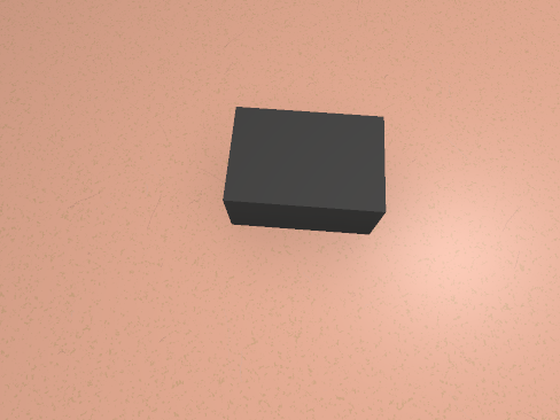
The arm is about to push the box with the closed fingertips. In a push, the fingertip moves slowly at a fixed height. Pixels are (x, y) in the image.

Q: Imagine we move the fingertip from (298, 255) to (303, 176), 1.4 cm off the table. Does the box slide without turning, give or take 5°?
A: Yes.
